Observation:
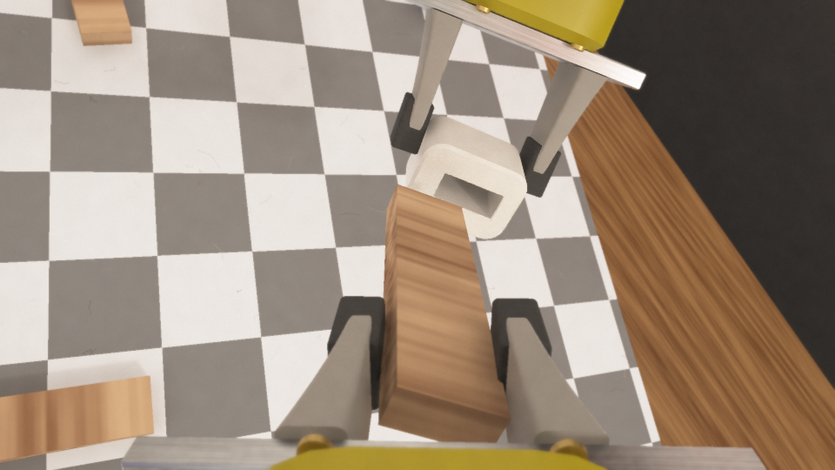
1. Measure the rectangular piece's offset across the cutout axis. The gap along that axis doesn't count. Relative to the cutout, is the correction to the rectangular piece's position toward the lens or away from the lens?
Away from the lens
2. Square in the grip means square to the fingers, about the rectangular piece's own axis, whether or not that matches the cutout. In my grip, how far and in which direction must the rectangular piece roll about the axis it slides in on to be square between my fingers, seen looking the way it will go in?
21.8° counterclockwise
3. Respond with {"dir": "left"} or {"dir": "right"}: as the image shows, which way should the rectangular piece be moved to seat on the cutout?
{"dir": "right"}
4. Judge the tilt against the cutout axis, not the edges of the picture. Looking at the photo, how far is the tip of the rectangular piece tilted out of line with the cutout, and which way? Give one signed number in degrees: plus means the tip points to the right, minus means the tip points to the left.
-3.7°
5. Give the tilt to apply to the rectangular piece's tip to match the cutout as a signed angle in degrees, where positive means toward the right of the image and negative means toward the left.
+3.7°
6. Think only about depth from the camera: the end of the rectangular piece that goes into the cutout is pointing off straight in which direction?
Away from the camera
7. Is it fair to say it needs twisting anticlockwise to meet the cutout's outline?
No
